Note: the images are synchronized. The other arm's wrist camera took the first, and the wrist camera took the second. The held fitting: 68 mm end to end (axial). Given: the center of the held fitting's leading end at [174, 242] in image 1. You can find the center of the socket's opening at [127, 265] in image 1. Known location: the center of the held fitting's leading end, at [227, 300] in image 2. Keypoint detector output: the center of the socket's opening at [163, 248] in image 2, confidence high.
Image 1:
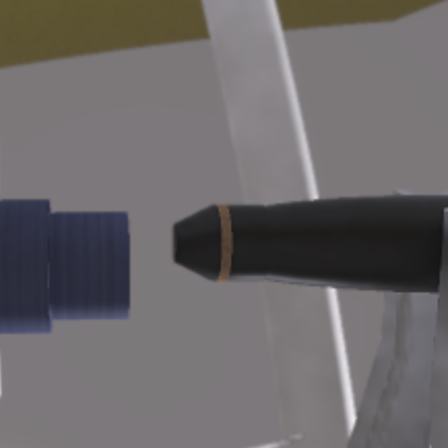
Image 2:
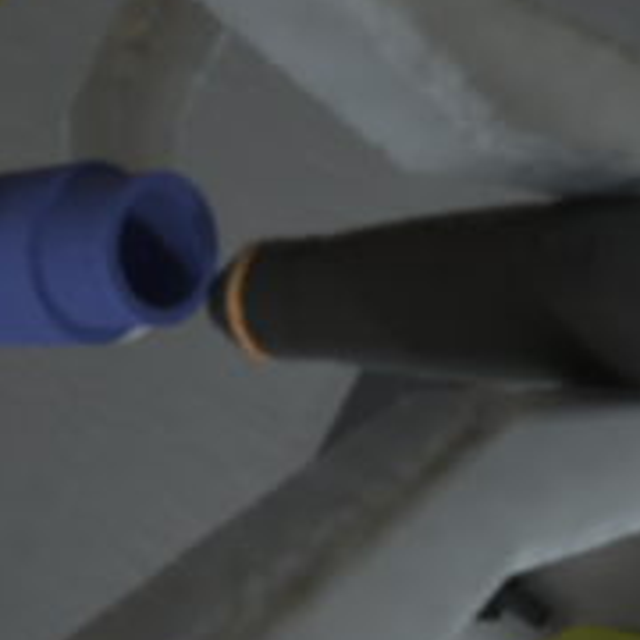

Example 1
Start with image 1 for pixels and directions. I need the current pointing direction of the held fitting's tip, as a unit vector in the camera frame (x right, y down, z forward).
[-1.00, 0.01, -0.08]
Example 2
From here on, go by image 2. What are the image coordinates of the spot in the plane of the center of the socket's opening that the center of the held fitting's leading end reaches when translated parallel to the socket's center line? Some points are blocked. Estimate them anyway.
[179, 302]
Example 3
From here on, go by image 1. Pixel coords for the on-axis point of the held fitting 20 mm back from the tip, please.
[335, 243]
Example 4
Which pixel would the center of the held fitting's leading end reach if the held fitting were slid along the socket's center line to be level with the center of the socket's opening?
[125, 243]
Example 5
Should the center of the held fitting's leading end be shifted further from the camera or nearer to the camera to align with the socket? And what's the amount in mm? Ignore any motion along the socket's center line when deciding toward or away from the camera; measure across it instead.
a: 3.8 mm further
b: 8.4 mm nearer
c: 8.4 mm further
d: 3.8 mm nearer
d
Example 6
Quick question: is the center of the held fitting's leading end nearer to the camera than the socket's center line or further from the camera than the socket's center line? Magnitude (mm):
3.8 mm further
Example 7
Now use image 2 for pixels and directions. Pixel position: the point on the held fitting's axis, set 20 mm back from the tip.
[419, 295]
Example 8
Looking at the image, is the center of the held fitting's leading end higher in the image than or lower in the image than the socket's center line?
lower
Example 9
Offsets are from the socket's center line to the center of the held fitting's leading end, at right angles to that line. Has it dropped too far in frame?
Yes
